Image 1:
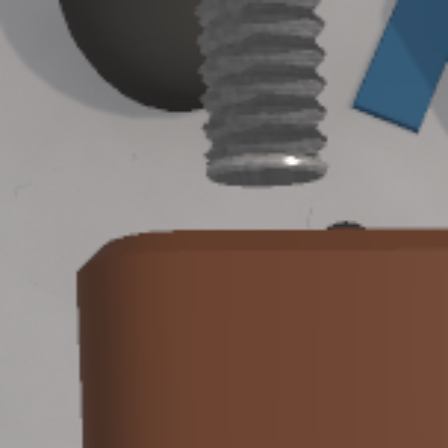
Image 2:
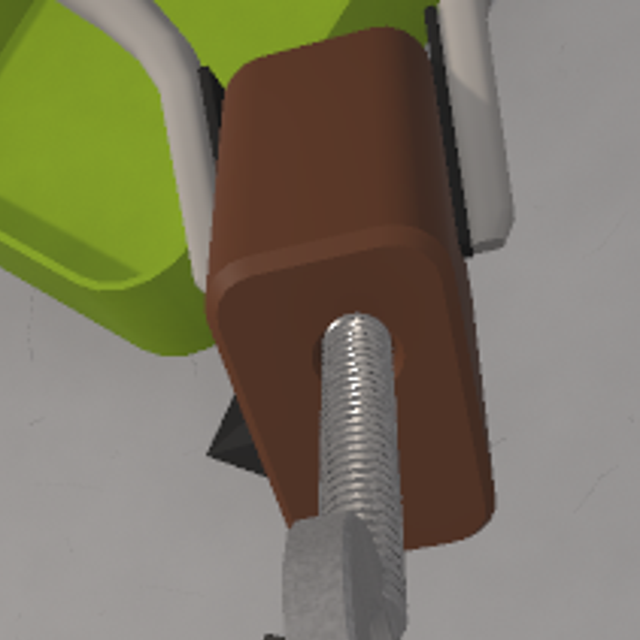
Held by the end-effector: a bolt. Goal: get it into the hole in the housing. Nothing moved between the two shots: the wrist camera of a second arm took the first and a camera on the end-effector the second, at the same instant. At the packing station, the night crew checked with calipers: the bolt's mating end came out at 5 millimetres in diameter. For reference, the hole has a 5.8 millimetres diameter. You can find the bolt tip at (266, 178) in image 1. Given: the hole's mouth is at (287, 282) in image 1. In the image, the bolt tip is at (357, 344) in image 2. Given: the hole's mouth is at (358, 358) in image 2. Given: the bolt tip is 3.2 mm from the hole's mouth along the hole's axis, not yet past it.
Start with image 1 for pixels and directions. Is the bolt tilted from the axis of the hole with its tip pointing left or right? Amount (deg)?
right, 2 degrees

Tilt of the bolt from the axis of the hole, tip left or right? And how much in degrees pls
right, 2 degrees
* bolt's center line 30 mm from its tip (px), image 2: (362, 625)

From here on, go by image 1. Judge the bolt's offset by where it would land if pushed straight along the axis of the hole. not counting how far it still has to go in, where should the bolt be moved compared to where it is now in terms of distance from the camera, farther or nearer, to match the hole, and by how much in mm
farther, 3.5 mm

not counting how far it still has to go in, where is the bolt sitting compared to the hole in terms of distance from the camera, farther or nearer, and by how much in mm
nearer, 3.5 mm

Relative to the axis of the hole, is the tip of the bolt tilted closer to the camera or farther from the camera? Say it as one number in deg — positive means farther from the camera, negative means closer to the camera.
+8

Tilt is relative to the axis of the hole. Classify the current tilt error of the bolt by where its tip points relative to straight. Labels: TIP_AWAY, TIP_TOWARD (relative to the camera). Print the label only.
TIP_AWAY
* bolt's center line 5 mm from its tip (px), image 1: (260, 34)
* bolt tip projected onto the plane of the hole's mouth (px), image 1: (268, 262)
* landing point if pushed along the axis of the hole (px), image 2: (356, 316)
